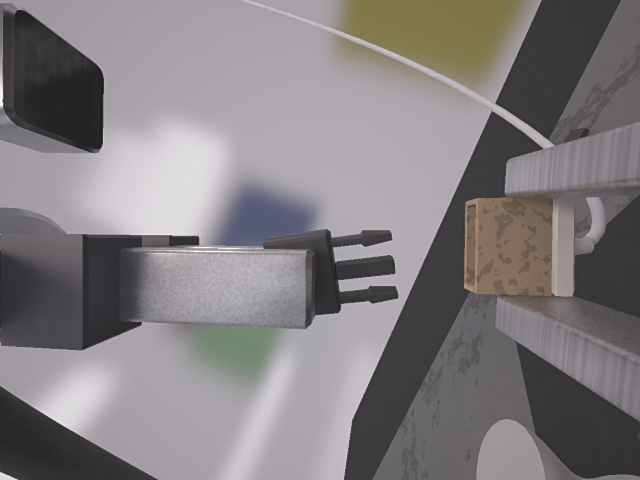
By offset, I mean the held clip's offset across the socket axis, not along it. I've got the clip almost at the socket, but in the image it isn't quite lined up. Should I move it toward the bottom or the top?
top
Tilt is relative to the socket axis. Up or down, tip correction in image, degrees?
Down 8°
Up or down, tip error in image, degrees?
Up 8°
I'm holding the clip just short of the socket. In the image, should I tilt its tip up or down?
Down
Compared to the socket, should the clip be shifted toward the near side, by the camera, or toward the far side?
Toward the near side, 2.3 mm.
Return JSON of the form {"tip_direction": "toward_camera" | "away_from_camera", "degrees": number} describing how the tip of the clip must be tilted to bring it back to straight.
{"tip_direction": "away_from_camera", "degrees": 2}
